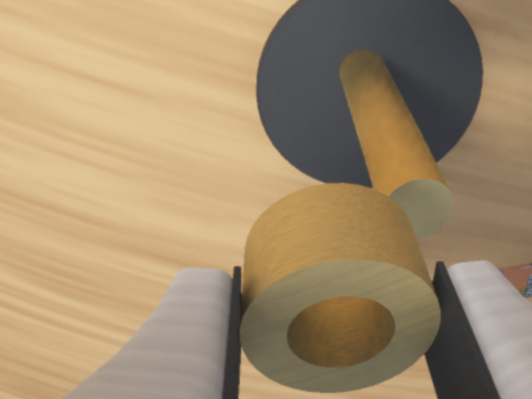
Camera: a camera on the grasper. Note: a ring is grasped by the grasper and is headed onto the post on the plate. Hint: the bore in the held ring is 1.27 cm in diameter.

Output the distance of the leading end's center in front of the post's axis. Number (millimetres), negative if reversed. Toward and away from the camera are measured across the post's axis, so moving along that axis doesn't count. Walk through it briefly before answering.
Leading end at x=330, y=252, post at x=418, y=209
Gap along the axis ≈ 12.3 mm
Pushed straight on, it lands at x=323, y=203
Its miss has a component of 32.1 px toward the viewer
Scale that way ≈ 5.02 px/mm
Offset = 32.1 / 5.02 = 6.4 mm
Answer: 6.4
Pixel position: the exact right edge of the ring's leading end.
x=412, y=229
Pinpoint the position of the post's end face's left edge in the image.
x=382, y=220
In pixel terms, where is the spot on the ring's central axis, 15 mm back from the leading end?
x=340, y=329
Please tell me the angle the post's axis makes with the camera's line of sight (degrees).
38 degrees
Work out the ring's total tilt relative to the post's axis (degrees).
0 degrees
